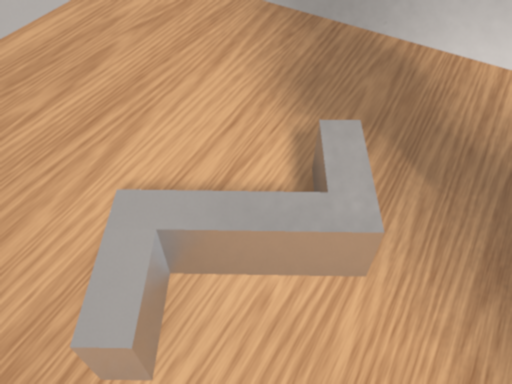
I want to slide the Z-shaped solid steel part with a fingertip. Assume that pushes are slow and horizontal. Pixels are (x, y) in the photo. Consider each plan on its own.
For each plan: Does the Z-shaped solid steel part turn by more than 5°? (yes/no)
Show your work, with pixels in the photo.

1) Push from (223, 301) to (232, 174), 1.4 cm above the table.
Center of mass: (245, 234)
Looking along the push, its line passes 0.7 cm left of the center of mass.
Pushing on the left turns it clockwise.
Answer: yes

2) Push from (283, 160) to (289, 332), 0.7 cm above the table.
Center of mass: (245, 234)
Looking along the push, its line passes 1.7 cm left of the center of mass.
Pushing on the left turns it clockwise.
Answer: yes

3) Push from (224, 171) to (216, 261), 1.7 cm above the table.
Center of mass: (245, 234)
Looking along the push, its line passes 1.1 cm right of the center of mass.
Pushing on the right turns it counterclockwise.
Answer: yes

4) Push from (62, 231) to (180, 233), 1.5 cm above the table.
Center of mass: (245, 234)
Looking along the push, its line passes 0.1 cm left of the center of mass.
That leaves almost no lever to turn it.
Answer: no

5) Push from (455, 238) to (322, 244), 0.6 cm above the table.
Center of mass: (245, 234)
The line of the push goes through the center of mass.
That leaves almost no lever to turn it.
Answer: no

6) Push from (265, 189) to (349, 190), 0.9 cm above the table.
Center of mass: (245, 234)
Looking along the push, its line passes 3.1 cm left of the center of mass.
Pushing on the left turns it clockwise.
Answer: yes
